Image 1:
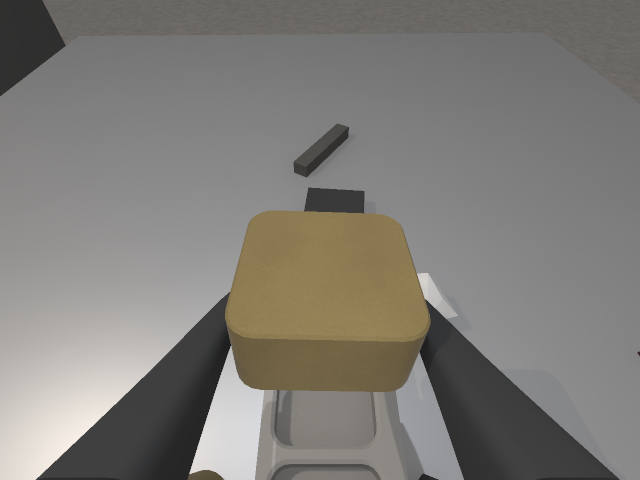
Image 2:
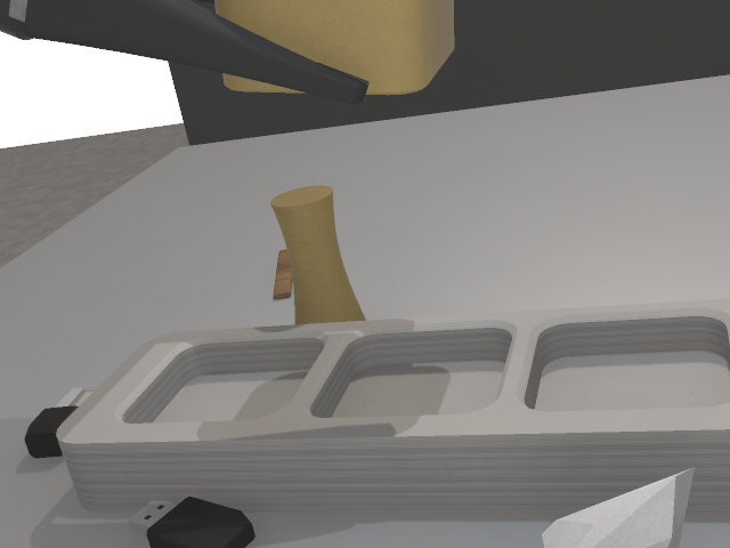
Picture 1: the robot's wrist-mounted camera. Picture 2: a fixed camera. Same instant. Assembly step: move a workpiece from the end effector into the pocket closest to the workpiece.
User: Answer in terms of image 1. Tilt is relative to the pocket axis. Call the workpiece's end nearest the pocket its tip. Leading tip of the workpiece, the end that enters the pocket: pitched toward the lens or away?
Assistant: Toward the lens
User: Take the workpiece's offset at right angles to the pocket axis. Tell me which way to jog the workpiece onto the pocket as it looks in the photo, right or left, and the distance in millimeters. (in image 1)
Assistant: Right, 1.8 millimeters
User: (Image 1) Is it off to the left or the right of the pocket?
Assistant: left
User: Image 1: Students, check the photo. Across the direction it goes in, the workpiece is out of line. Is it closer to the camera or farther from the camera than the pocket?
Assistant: Closer
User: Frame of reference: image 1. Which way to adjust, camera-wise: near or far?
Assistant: Far.
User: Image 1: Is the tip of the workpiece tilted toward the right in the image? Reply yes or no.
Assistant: no
